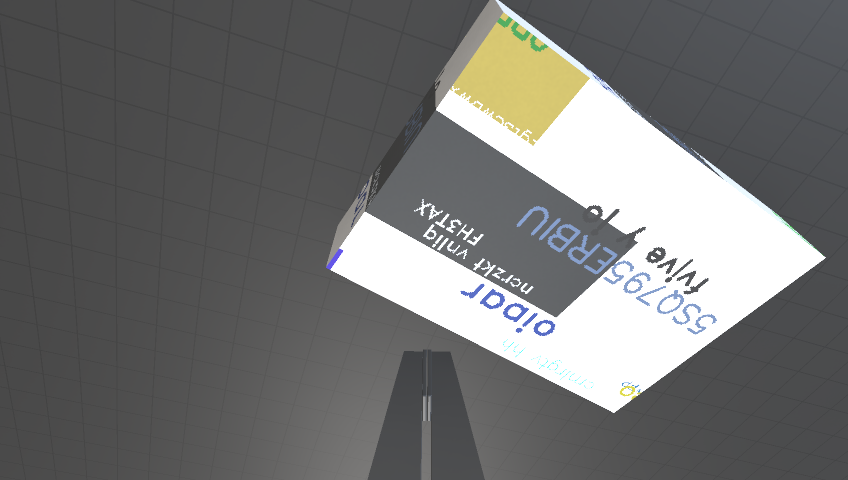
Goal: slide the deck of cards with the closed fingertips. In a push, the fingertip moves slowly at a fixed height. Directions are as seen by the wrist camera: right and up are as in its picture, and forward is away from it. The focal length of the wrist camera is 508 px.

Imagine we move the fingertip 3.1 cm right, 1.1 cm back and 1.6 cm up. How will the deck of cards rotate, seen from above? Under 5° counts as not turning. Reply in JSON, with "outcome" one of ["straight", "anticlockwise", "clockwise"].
{"outcome": "anticlockwise"}

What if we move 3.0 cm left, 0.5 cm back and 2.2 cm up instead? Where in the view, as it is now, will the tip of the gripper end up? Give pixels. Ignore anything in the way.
[319, 288]
